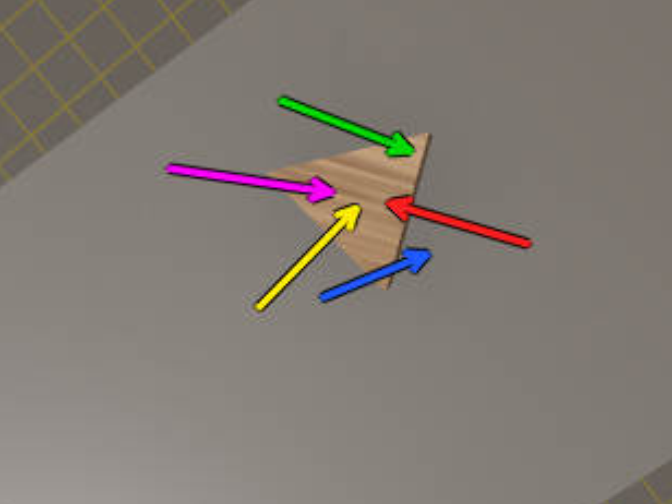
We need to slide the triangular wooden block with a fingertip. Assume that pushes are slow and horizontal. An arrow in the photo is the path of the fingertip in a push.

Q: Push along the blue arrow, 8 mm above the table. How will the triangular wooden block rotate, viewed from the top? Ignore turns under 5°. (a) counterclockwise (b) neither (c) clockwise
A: a
